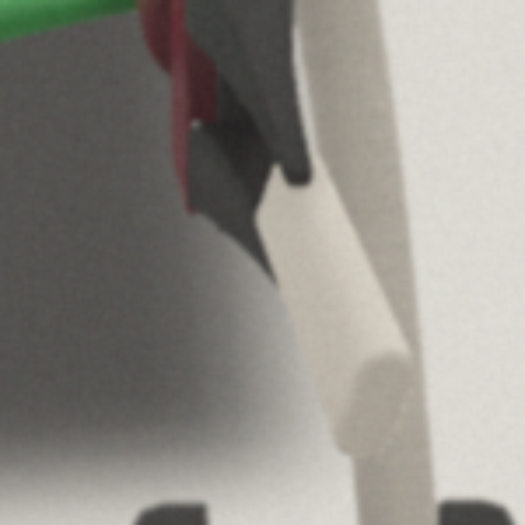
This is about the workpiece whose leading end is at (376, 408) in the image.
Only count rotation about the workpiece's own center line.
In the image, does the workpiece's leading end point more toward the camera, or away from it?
toward

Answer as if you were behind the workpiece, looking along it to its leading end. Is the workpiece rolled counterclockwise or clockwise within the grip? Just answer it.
counterclockwise

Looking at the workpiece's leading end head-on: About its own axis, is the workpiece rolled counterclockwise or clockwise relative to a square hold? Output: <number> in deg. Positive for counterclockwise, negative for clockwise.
-18

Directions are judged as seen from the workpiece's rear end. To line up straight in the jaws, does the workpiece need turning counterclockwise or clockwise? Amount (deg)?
clockwise, 18°
